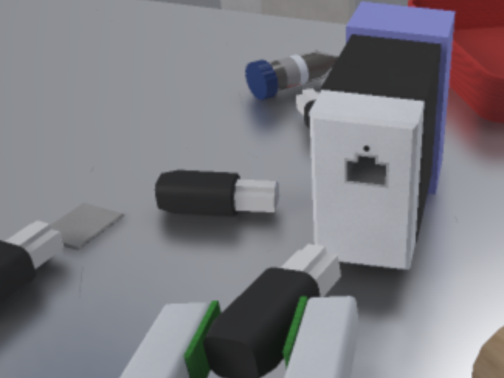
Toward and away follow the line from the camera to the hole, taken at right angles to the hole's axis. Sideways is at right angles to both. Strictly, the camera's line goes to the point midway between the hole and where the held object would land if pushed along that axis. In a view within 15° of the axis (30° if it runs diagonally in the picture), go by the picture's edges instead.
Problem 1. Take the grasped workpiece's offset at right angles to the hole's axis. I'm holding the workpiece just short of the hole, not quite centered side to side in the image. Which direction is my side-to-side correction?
Rightward.

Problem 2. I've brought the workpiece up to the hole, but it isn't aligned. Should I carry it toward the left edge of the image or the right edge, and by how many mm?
The right edge, 3 mm

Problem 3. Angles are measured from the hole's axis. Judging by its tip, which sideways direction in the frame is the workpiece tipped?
Right

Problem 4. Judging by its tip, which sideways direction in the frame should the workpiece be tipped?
Left

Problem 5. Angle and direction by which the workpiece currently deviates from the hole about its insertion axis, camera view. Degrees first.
8° counterclockwise

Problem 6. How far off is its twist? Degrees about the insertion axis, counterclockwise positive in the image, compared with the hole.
+8

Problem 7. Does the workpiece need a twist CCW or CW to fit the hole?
It needs an 8° twist CW.

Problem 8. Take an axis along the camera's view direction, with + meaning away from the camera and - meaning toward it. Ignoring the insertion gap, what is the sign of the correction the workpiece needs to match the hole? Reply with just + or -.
-
